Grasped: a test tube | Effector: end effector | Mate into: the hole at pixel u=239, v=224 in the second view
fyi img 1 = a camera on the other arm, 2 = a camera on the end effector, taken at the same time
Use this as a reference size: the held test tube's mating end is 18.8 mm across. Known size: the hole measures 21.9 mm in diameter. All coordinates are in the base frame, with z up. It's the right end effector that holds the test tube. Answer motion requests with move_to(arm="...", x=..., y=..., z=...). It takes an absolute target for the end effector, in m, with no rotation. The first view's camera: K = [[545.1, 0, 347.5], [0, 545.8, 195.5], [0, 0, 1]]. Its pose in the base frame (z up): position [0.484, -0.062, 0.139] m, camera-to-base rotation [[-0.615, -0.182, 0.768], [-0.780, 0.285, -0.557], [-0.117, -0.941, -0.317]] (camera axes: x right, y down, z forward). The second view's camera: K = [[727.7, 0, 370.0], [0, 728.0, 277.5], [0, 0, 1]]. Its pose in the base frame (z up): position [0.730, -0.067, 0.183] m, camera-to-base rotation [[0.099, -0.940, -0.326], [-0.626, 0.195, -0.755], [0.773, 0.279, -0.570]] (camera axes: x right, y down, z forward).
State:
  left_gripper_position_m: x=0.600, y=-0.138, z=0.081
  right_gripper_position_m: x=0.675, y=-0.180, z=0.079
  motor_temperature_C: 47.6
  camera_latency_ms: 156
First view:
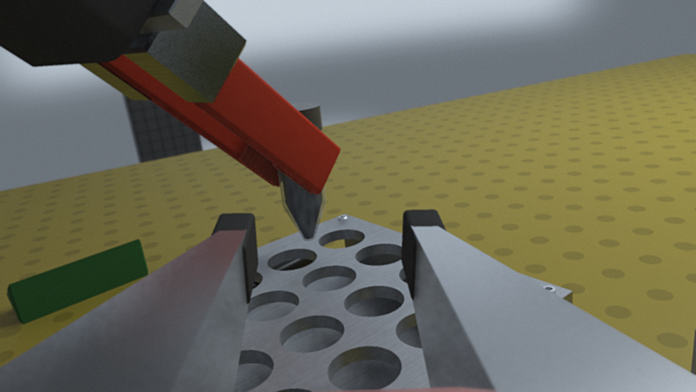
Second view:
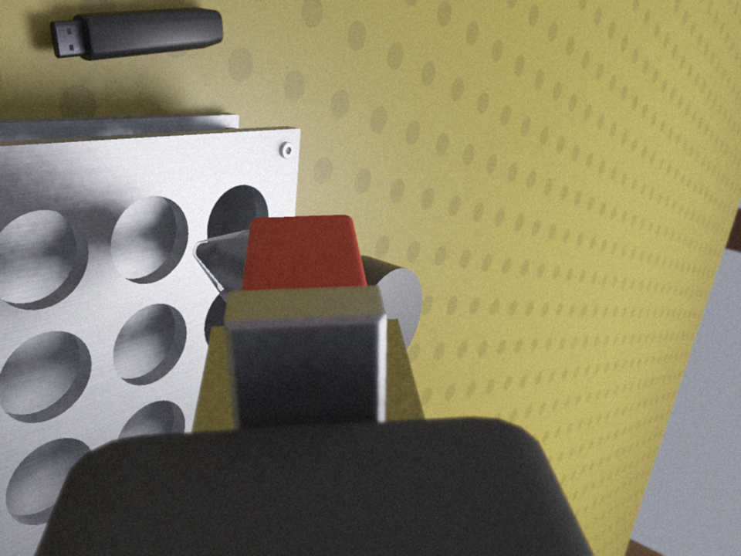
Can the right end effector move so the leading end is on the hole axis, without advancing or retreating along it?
move_to(arm="right", x=0.677, y=-0.199, z=0.079)
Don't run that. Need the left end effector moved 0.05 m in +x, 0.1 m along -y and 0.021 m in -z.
move_to(arm="left", x=0.650, y=-0.238, z=0.060)
